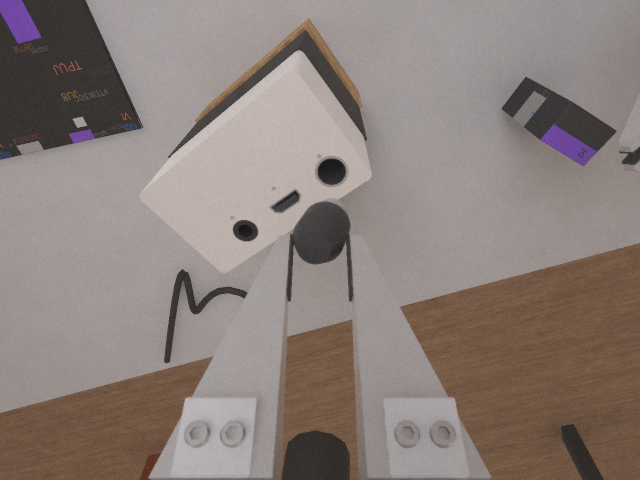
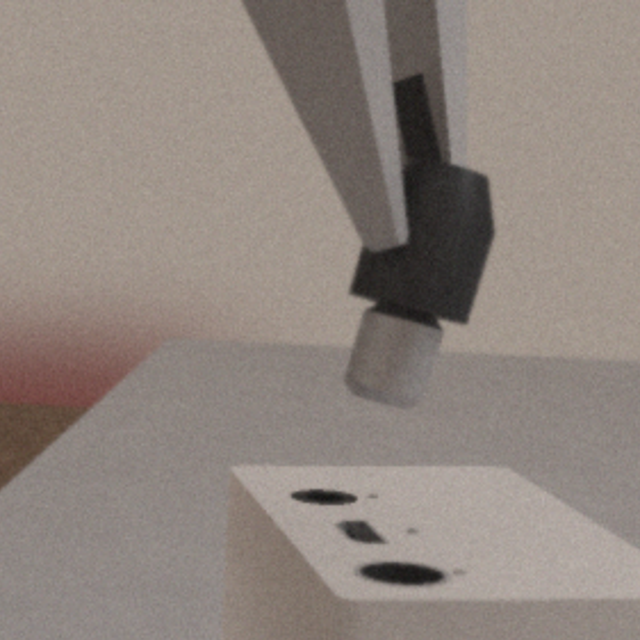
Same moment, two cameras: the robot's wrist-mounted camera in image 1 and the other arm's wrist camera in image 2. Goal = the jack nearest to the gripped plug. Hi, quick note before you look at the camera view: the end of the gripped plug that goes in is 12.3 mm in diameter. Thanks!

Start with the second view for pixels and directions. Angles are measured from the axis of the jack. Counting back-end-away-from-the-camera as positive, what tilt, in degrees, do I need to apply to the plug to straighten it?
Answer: -8.5 degrees

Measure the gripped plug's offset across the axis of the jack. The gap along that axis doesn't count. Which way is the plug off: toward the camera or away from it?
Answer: Away from the camera, 2 mm.

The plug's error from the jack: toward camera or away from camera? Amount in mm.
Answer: Away from camera, 2 mm.

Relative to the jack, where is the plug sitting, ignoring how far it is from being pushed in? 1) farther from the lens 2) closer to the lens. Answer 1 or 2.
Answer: 1

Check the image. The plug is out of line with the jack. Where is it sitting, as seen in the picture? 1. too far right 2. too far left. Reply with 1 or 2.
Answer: 2

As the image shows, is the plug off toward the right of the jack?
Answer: No

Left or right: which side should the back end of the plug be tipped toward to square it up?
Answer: Left
